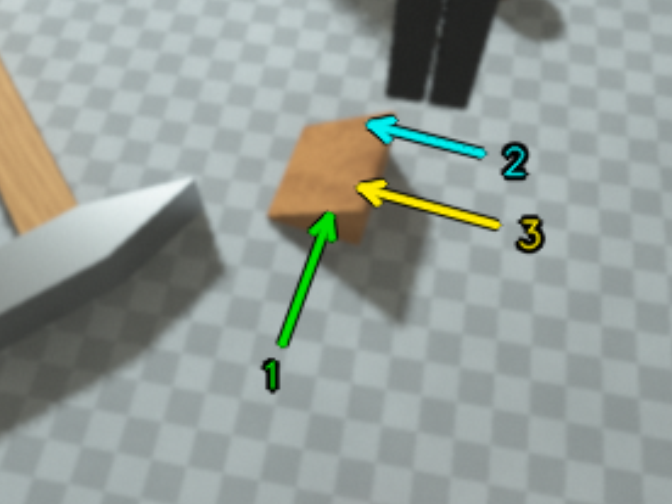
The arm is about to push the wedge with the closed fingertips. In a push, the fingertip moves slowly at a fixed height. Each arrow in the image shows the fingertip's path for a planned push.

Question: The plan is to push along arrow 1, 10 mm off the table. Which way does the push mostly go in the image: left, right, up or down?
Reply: up

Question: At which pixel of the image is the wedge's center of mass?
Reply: [342, 175]

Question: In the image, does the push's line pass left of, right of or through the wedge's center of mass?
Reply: Through it

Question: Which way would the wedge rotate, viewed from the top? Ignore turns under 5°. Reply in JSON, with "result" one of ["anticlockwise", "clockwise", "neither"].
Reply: {"result": "neither"}
